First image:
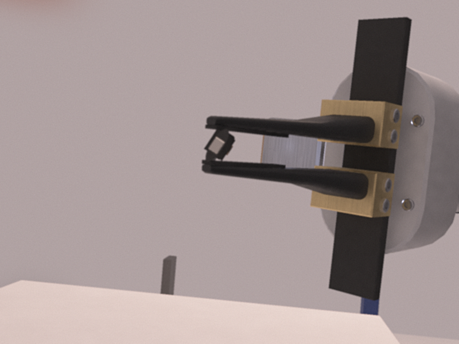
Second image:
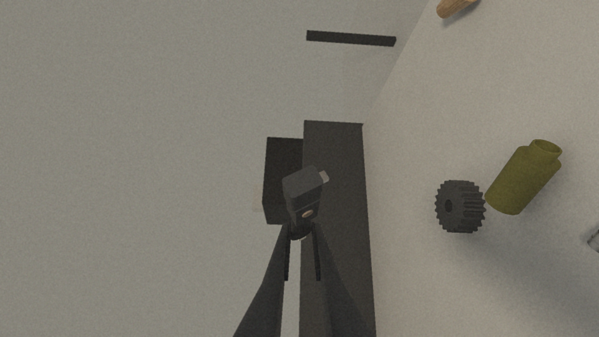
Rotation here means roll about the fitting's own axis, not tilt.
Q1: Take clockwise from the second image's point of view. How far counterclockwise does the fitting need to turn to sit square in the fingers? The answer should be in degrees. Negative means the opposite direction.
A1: -28
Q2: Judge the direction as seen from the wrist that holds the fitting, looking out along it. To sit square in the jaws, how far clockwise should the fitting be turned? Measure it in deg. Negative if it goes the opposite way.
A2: 28
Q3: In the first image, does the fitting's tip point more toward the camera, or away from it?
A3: toward
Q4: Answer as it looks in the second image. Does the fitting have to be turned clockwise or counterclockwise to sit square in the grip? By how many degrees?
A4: clockwise, 28 degrees
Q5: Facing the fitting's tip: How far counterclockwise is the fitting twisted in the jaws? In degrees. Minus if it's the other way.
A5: -28
